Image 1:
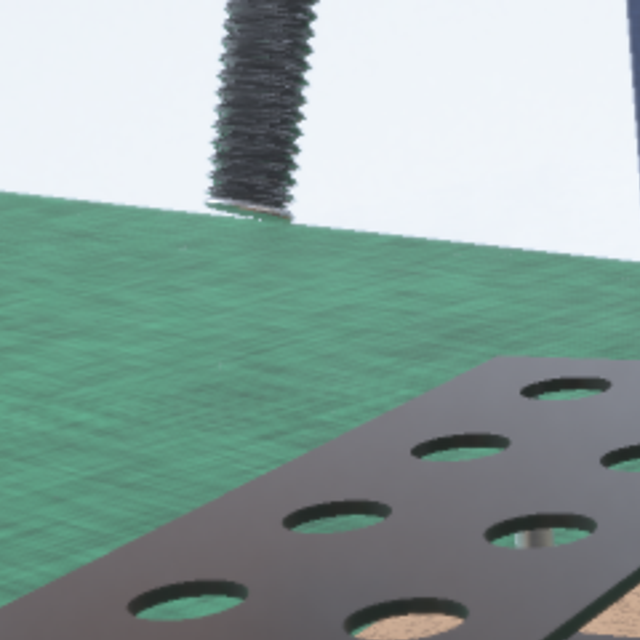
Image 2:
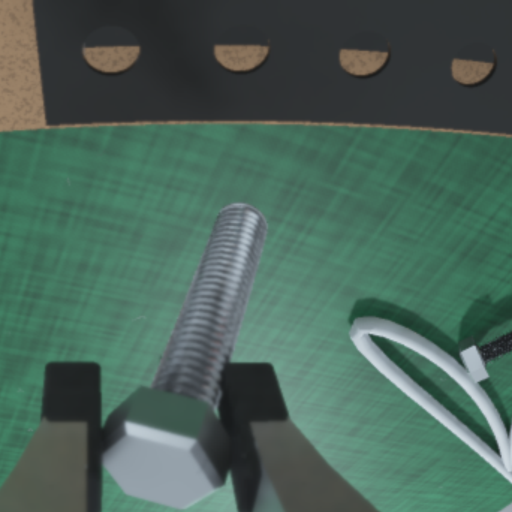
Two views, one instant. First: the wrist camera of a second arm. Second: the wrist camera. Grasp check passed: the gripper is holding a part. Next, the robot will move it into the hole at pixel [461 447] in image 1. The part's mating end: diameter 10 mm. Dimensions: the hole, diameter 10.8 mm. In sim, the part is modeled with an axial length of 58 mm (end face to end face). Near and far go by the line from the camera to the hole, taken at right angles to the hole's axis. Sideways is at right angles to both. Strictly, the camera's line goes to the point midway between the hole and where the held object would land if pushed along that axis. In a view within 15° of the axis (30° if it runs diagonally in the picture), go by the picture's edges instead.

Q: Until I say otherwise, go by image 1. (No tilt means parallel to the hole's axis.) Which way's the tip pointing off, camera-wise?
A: Toward the camera.
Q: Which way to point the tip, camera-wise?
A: Away from the camera.
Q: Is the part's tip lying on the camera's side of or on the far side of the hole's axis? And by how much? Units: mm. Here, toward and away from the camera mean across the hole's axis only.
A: Far side, 15 mm
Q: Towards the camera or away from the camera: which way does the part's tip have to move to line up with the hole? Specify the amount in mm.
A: Towards, 15 mm
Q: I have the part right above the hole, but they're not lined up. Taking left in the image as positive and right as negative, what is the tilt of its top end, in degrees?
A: -15°
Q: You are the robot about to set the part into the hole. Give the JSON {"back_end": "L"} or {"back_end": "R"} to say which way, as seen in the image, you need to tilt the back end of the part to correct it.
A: {"back_end": "L"}
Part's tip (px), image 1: [248, 213]
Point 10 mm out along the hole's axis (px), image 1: [449, 353]
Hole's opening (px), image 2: [242, 49]
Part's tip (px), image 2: [242, 223]
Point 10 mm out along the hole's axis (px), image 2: [252, 74]
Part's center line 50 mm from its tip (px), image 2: [172, 427]
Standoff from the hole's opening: 24 mm
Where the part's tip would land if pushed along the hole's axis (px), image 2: [224, 151]
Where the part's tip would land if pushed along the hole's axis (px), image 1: [283, 432]
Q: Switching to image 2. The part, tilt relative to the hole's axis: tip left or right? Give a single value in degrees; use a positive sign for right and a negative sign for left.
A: 17
